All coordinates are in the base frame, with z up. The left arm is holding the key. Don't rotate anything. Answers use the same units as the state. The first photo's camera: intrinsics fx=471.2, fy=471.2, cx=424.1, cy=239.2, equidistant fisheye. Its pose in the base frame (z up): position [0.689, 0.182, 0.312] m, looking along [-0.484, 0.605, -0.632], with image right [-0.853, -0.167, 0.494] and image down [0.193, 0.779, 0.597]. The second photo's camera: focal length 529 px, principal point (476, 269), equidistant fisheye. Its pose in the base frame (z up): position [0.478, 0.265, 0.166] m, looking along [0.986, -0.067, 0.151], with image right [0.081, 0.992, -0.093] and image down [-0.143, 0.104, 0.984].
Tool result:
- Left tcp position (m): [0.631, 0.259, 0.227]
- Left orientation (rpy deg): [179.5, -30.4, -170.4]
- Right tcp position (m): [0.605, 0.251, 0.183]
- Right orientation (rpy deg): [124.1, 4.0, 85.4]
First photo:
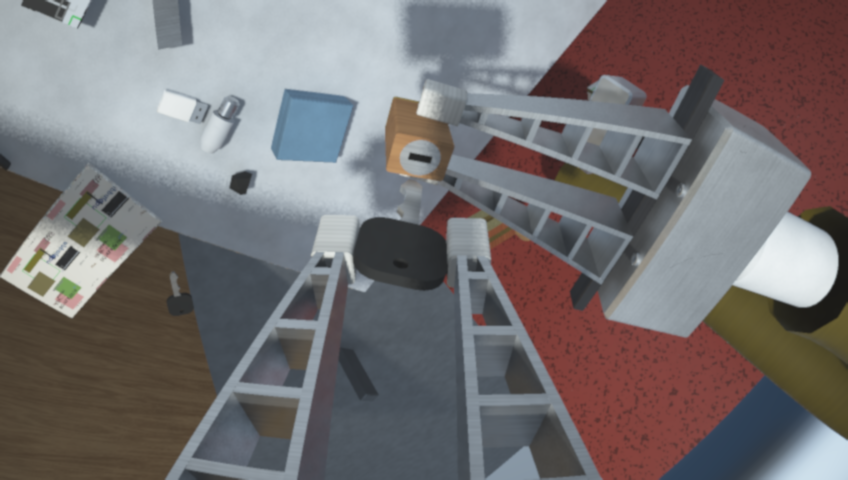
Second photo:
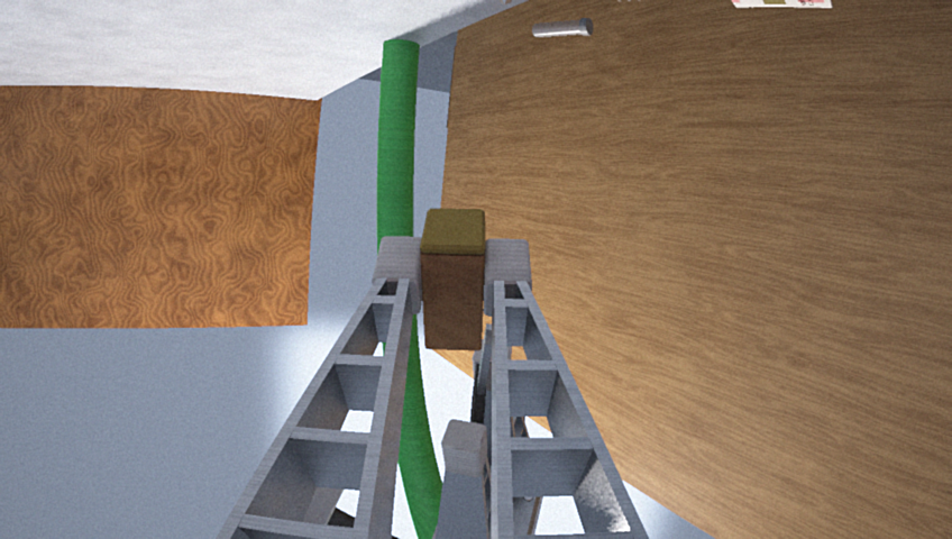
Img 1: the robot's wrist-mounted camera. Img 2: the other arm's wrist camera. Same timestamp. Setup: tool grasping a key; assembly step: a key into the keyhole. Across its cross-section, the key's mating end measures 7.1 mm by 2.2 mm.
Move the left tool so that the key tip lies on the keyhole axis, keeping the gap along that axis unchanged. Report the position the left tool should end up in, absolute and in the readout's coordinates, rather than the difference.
[0.630, 0.250, 0.228]
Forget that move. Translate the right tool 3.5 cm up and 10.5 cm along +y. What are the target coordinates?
[0.605, 0.356, 0.218]
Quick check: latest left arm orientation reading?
[179.5, -30.4, -170.4]
